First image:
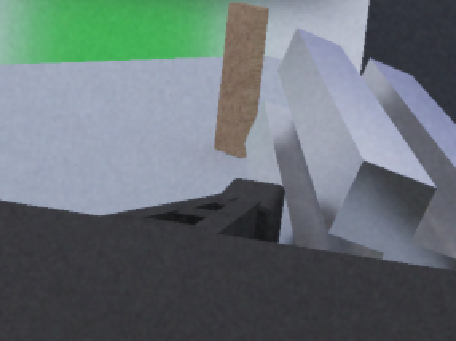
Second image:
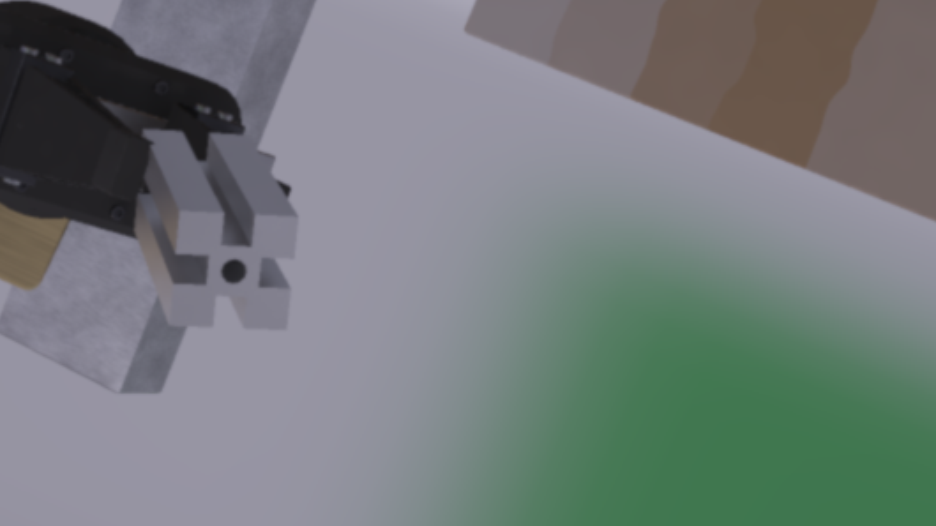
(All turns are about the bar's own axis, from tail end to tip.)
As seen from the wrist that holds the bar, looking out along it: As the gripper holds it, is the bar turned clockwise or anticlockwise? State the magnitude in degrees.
18° clockwise
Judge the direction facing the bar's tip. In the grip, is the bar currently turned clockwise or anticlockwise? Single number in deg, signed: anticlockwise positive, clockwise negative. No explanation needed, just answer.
+18
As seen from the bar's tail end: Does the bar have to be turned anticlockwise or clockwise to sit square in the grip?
Anticlockwise
